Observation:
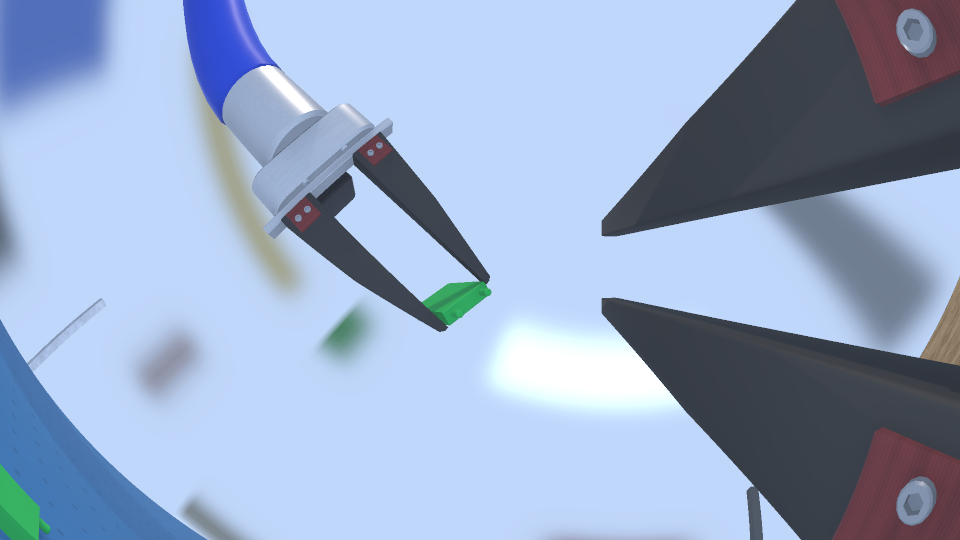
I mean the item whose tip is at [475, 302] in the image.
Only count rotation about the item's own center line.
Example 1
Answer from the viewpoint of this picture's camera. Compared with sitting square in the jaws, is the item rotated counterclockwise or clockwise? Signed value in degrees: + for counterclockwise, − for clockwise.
-14
